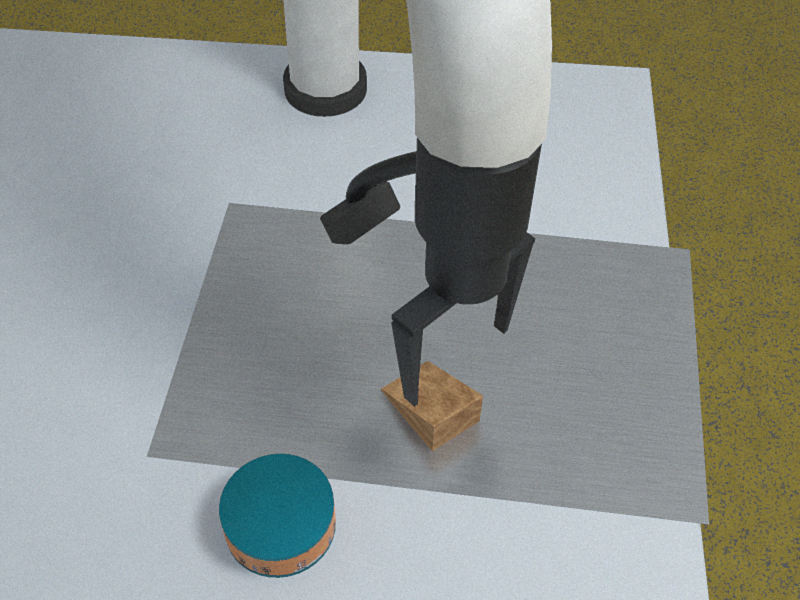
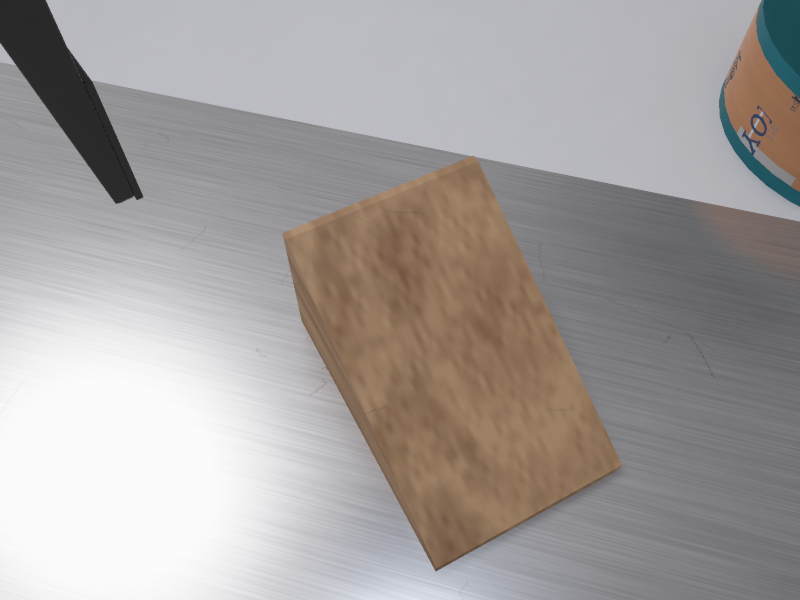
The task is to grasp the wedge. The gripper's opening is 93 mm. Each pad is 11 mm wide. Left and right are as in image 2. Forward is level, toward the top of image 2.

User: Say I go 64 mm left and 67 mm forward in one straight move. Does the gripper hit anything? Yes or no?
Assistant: No
